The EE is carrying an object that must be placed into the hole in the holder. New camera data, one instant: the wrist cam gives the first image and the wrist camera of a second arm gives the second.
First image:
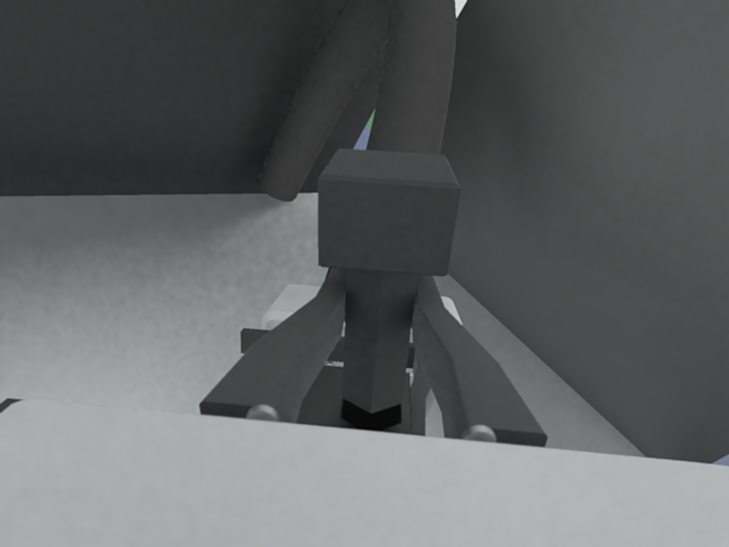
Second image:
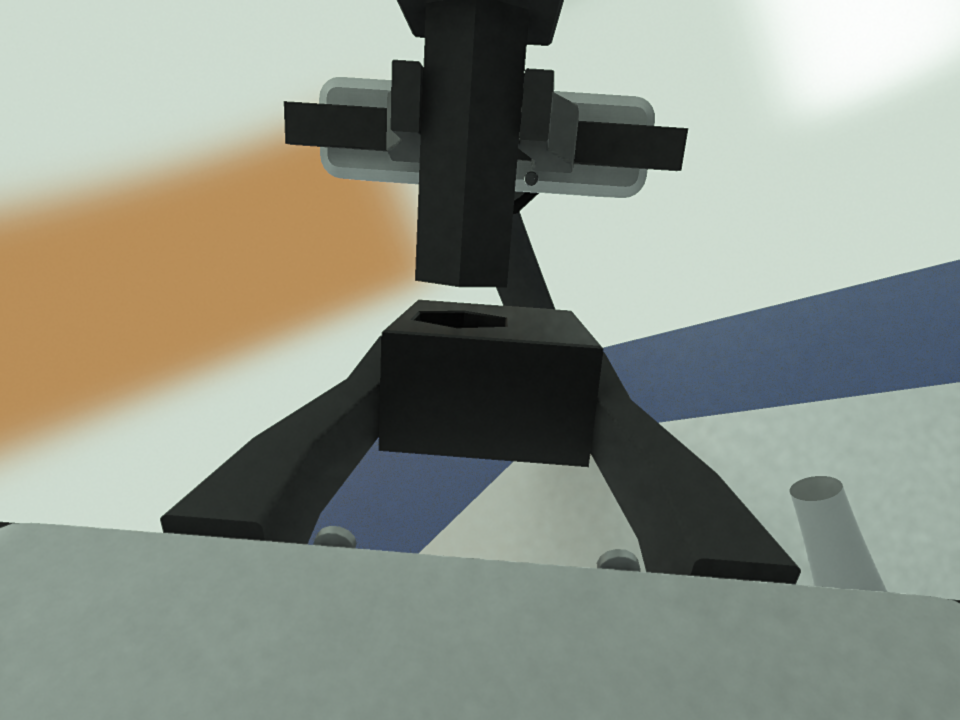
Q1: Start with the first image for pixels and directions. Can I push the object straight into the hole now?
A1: Yes. It's lined up and straight, so guide it straight in.
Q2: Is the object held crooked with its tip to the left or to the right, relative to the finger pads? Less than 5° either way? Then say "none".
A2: none
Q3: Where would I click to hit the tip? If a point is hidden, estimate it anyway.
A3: [373, 387]
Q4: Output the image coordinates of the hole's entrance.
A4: [371, 406]
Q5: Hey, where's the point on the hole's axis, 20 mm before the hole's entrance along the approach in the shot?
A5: [374, 364]
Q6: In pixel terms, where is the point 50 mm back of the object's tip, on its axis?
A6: [382, 262]
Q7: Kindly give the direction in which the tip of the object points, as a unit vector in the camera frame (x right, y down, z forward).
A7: [-0.05, 0.88, 0.47]
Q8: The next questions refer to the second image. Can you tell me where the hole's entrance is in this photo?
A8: [461, 318]
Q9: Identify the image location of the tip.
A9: [462, 281]
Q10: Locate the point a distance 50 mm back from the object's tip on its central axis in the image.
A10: [477, 44]
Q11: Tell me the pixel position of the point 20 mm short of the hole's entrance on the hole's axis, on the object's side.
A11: [466, 232]
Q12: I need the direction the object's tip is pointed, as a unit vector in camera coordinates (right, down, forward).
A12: [-0.07, 0.97, 0.25]
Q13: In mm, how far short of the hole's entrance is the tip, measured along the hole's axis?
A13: 8.9 mm
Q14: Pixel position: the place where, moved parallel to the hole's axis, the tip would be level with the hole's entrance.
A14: [460, 318]
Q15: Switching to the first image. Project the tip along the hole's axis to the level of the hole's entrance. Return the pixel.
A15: [371, 406]
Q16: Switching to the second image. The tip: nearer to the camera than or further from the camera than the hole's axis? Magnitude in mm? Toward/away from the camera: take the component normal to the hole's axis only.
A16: Nearer, 0.2 mm
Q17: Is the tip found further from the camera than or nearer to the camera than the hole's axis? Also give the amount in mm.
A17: Nearer, 0.2 mm
